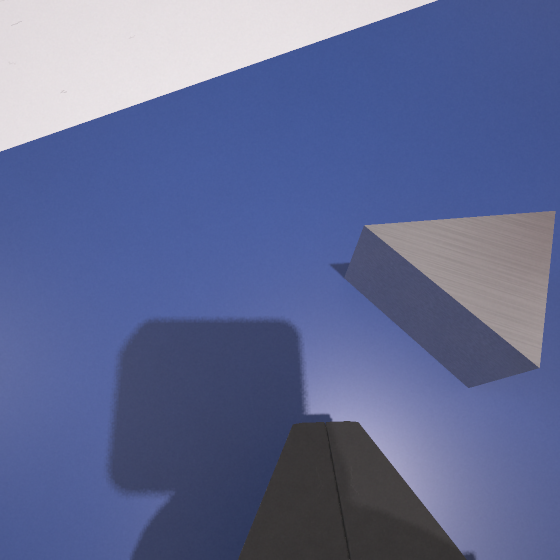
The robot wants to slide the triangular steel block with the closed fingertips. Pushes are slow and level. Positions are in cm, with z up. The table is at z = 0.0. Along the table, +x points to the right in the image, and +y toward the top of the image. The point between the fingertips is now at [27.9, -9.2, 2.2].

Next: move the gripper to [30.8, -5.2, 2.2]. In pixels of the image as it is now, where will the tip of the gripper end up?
[422, 272]

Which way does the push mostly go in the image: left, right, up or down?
up

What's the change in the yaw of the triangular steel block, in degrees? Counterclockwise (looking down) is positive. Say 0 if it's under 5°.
-16
